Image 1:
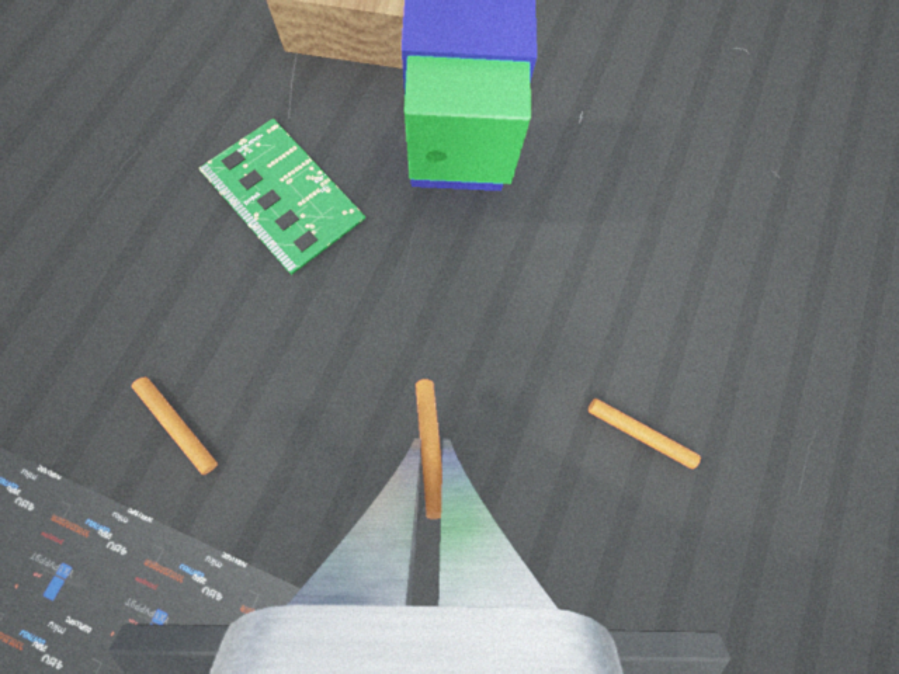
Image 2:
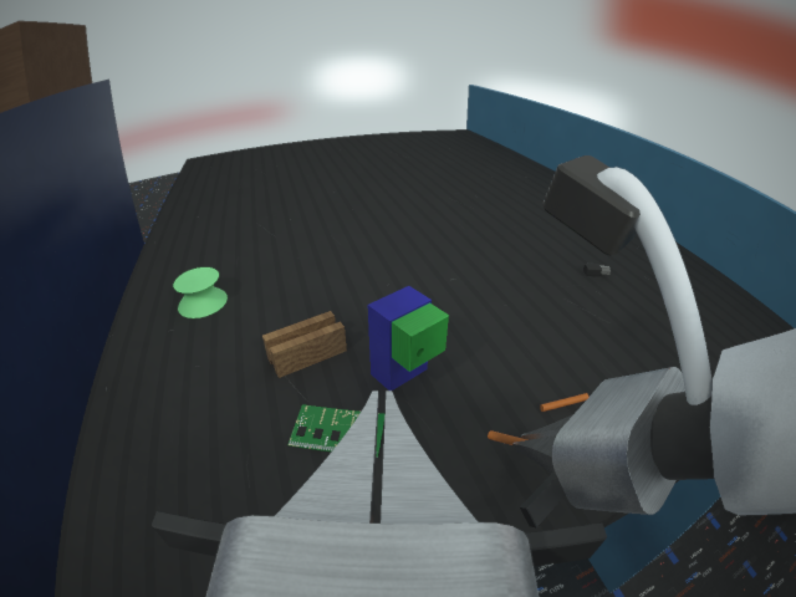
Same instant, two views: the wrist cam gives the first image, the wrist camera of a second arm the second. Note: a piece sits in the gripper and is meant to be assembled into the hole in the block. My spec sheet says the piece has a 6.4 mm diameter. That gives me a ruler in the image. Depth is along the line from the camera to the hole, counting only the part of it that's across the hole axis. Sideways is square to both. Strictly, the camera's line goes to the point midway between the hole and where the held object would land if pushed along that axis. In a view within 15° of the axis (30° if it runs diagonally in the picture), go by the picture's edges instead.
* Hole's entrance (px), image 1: [436, 157]
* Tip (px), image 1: [424, 384]
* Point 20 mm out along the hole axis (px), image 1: [434, 206]
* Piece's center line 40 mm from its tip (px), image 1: [434, 490]
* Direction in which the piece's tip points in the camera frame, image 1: [-0.11, -0.79, 0.61]
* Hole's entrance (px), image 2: [420, 352]
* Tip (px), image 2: [490, 434]
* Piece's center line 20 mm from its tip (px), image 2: [513, 440]
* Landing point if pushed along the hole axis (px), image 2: [417, 377]
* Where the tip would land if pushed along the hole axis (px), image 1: [431, 197]
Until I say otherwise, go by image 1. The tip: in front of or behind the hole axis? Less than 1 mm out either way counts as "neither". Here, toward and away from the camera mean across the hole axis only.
Behind
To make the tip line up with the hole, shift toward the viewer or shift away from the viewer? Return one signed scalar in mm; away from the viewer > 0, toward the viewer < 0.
-27
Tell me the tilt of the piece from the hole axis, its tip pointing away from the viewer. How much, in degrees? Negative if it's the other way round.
24
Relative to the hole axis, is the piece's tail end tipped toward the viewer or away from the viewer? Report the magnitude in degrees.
Toward, 24°
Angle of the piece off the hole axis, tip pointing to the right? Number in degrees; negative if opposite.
-7
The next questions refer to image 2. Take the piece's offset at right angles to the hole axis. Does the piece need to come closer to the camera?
Yes.
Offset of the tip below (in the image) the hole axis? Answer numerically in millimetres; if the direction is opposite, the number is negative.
17
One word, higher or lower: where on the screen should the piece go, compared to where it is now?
higher
